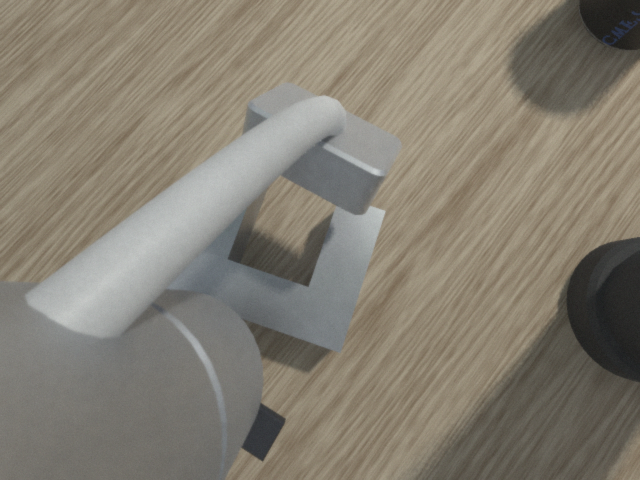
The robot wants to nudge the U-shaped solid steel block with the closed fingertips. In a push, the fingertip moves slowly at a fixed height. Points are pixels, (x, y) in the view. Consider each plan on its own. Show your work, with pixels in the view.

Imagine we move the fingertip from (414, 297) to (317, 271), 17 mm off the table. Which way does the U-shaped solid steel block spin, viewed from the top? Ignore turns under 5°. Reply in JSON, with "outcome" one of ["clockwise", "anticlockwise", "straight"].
Center of mass: (275, 262)
Looking along the push, its line passes 1 mm right of the center of mass.
That leaves almost no lever to turn it.
Answer: {"outcome": "straight"}

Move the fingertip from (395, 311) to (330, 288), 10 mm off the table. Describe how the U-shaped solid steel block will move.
Center of mass: (275, 262)
Looking along the push, its line passes 4 mm left of the center of mass.
That leaves almost no lever to turn it.
Answer: It slides along with almost no turn.

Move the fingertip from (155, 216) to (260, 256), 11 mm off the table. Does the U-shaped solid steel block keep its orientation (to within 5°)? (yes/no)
Center of mass: (275, 262)
The line of the push goes through the center of mass.
That leaves almost no lever to turn it.
Answer: yes

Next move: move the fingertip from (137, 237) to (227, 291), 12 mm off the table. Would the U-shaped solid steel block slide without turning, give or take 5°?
Center of mass: (275, 262)
Looking along the push, its line passes 29 mm right of the center of mass.
Pushing on the right turns it counterclockwise.
Answer: No

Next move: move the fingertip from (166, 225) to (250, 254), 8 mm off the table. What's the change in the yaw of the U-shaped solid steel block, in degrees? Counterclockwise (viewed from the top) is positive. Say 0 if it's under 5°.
Center of mass: (275, 262)
Looking along the push, its line passes 1 mm left of the center of mass.
That leaves almost no lever to turn it.
Answer: 0
